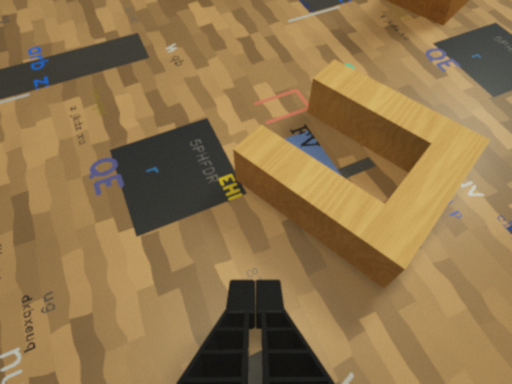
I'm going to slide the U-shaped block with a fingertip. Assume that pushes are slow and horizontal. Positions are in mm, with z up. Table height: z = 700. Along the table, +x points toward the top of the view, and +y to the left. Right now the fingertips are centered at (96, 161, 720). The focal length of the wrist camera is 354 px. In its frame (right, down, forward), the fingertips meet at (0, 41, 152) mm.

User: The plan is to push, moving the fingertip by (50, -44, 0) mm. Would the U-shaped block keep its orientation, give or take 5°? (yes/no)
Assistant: yes

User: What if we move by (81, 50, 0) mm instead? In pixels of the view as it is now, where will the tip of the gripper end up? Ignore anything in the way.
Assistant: (164, 140)

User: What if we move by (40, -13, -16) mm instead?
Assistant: (279, 221)

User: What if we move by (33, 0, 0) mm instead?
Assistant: (255, 218)

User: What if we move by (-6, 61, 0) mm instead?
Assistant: (108, 301)
